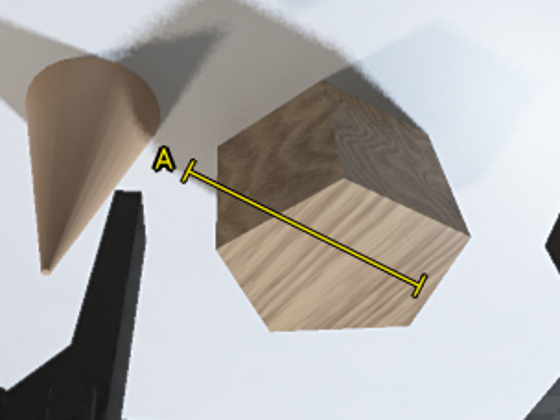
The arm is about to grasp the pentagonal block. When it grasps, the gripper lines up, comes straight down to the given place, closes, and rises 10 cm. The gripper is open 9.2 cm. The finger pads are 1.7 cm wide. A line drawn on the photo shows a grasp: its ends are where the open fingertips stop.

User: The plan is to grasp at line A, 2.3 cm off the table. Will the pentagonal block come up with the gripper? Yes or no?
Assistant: Yes
